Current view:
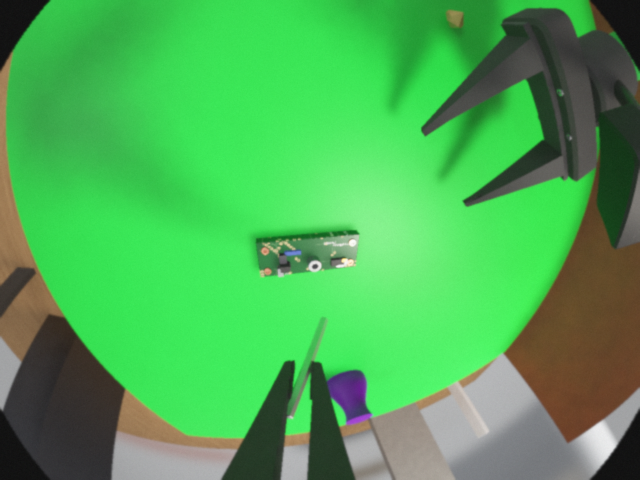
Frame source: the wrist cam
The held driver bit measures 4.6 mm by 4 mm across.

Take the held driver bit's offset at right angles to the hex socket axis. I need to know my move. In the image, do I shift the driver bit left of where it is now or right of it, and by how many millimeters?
Right of it, 5.2 mm

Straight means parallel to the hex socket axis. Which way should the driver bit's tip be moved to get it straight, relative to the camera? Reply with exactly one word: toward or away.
toward

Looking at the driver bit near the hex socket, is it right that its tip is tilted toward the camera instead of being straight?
No

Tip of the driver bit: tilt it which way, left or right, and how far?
27° to the left

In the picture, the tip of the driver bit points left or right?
right

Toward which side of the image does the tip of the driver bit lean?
Right

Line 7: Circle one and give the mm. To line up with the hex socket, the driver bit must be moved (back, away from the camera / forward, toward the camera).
Forward, toward the camera, 4.5 mm

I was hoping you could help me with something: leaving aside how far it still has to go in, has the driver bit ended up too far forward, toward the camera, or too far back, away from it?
back
